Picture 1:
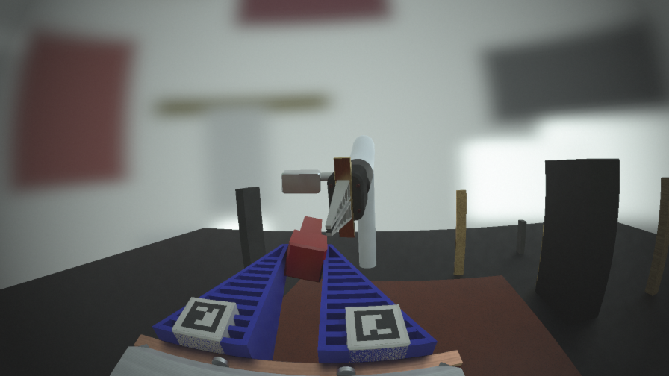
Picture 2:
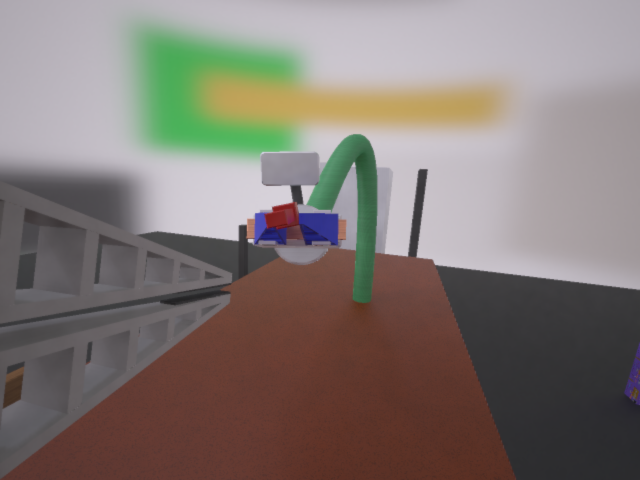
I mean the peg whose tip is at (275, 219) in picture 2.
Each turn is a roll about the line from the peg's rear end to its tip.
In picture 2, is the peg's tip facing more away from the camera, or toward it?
toward
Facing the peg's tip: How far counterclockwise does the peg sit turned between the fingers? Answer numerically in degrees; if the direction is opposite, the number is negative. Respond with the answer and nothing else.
12
